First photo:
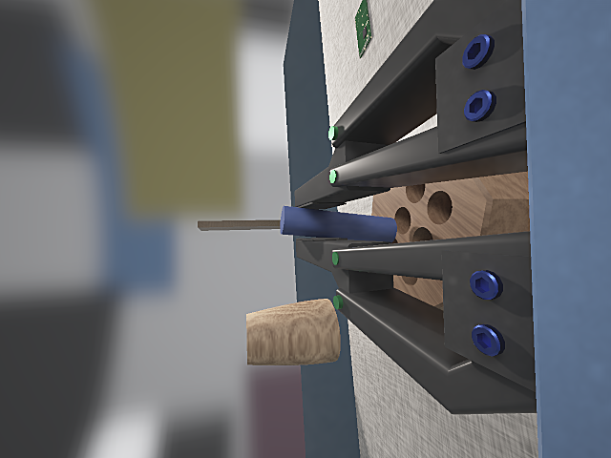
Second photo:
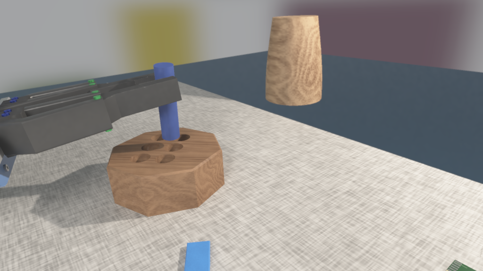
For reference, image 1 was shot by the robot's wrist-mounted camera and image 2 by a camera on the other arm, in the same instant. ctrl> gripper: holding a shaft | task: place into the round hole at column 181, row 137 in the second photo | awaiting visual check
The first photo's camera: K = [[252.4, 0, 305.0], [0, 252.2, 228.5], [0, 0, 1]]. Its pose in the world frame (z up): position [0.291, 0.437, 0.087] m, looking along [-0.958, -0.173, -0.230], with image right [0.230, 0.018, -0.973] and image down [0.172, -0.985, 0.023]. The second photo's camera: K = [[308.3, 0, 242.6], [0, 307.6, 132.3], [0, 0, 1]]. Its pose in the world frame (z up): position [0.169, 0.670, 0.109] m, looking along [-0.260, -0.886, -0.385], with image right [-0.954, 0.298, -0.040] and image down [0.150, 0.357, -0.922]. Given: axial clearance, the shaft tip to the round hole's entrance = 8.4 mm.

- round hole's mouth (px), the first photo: (391, 248)
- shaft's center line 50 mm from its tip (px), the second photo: (165, 82)
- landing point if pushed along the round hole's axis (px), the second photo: (172, 144)

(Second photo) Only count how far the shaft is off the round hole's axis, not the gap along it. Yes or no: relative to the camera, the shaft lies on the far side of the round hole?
No

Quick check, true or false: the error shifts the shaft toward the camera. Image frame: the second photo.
True
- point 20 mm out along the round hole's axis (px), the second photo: (178, 117)
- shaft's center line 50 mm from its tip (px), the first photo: (307, 222)

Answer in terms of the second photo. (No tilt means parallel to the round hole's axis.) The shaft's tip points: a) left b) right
a

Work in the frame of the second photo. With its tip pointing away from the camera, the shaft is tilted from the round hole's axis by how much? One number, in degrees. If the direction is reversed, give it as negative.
6

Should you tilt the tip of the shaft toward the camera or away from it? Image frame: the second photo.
toward
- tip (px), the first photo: (389, 230)
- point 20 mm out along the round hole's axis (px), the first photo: (362, 249)
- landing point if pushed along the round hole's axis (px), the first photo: (402, 230)
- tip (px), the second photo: (171, 136)

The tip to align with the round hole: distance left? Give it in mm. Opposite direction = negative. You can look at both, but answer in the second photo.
-9.0

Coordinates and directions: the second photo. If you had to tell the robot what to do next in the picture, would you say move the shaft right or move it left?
I'd say move it right.
